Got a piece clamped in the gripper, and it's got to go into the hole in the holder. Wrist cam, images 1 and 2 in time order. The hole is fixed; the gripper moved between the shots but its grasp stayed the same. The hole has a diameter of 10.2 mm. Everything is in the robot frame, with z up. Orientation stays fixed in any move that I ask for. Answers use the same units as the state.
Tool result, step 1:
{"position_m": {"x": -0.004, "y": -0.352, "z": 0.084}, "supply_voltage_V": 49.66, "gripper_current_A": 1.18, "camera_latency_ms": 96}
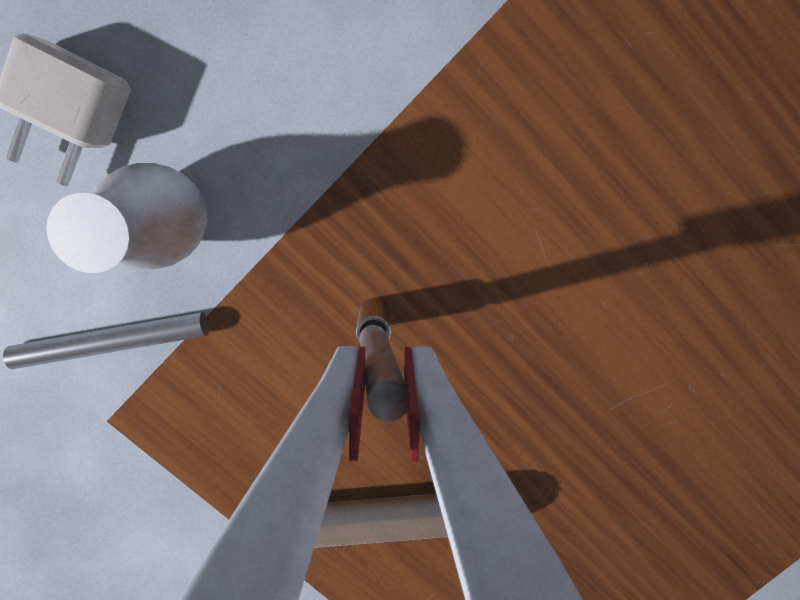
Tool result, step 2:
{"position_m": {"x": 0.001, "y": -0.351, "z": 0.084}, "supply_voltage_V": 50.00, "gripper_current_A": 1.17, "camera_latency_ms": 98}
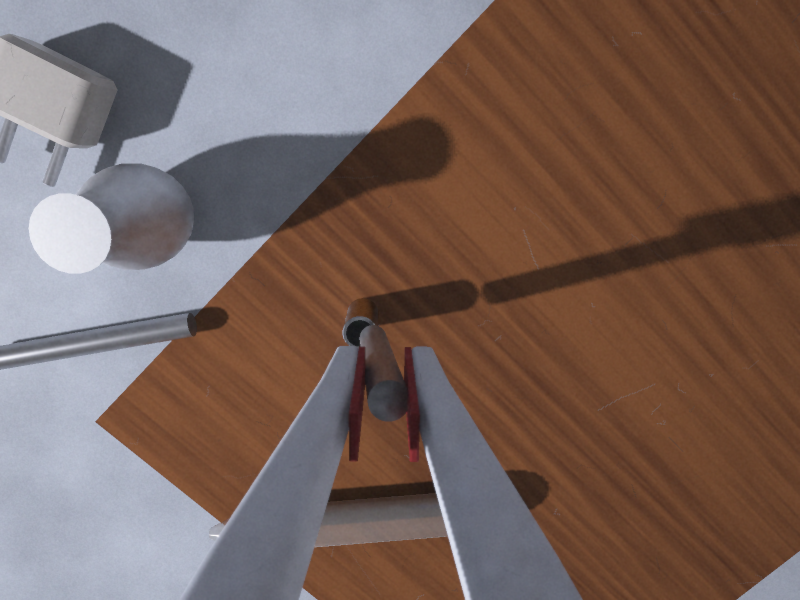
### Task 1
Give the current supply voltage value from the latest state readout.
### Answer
50.00 V
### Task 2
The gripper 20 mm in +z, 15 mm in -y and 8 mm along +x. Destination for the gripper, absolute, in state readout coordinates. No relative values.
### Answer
{"x": 0.009, "y": -0.366, "z": 0.104}
